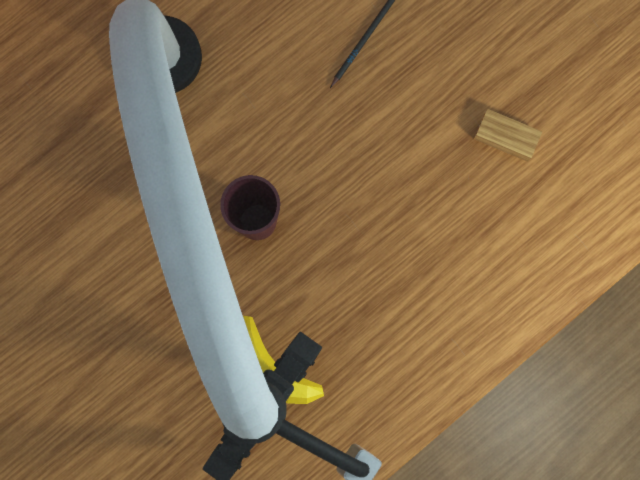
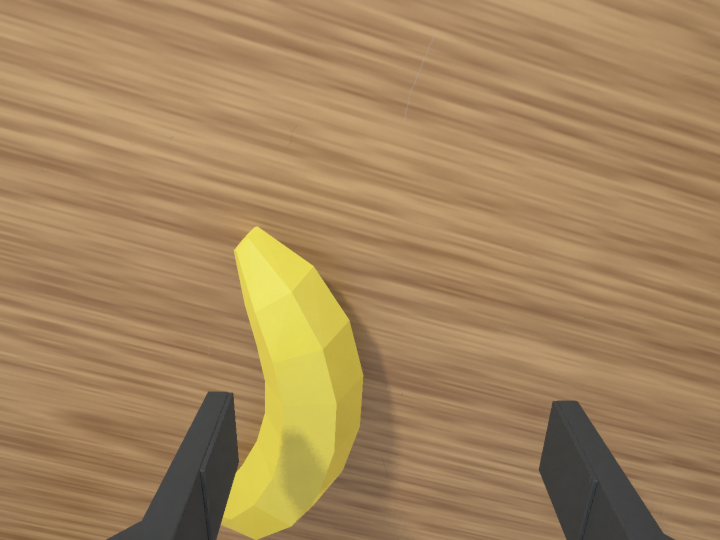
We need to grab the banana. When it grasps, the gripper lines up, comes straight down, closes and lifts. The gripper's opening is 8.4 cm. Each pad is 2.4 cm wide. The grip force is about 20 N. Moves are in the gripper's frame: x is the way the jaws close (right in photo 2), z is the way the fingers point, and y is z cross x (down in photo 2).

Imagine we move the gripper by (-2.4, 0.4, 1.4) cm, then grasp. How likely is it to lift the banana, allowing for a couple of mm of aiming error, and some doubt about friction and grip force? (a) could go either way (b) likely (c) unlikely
c

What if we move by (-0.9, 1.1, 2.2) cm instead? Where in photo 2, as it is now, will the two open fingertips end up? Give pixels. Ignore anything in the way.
(226, 410) and (491, 417)

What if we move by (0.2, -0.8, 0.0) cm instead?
(241, 404) and (556, 412)
